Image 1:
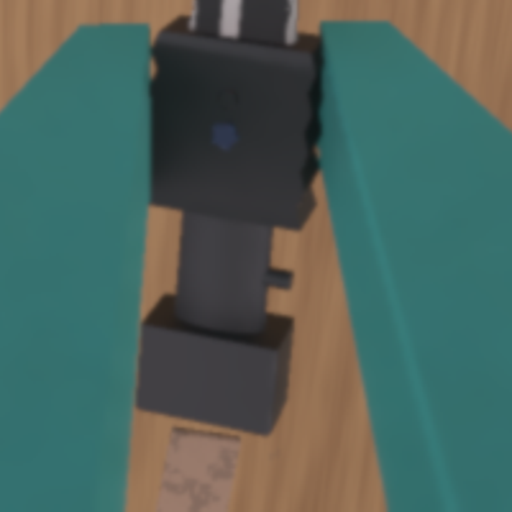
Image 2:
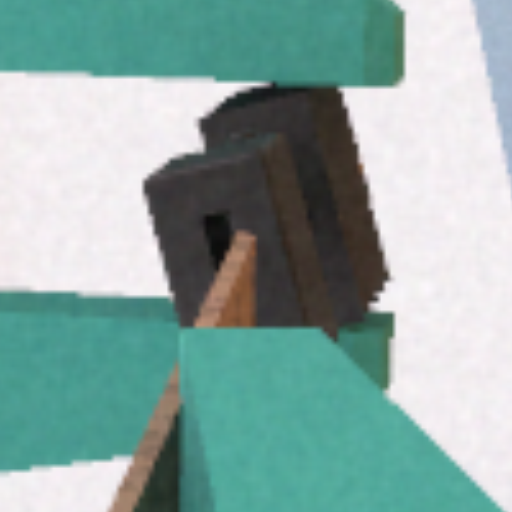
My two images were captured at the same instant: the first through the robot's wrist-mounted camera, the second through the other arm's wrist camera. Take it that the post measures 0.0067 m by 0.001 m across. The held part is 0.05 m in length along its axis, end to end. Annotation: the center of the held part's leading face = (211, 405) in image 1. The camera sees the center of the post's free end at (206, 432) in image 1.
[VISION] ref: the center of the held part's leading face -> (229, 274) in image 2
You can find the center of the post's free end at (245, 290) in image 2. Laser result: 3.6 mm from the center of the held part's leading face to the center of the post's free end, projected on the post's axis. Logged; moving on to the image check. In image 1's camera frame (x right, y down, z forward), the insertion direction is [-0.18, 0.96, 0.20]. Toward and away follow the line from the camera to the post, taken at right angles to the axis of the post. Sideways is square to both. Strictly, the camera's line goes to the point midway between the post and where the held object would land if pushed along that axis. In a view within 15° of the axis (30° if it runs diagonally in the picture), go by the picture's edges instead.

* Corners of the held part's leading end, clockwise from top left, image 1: (157, 374), (288, 401), (269, 439), (133, 410)
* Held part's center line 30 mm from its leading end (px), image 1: (237, 100)
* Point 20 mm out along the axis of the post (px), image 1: (244, 240)
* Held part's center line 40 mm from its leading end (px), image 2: (322, 175)
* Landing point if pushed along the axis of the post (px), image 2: (221, 292)
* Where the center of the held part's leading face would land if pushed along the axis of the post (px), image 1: (205, 440)
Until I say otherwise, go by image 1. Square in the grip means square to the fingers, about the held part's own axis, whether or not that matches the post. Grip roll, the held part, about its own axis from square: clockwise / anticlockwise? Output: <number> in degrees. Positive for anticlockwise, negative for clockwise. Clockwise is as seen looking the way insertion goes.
-16
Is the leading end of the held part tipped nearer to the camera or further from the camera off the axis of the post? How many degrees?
Nearer, 2°
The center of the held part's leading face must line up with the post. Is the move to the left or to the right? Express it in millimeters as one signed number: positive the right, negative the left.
0.0
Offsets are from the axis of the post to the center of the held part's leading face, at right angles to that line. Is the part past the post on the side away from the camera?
No
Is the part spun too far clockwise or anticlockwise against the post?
clockwise
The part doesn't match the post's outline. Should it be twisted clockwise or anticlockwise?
anticlockwise
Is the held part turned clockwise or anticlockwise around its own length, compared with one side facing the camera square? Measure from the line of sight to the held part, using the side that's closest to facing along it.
Clockwise
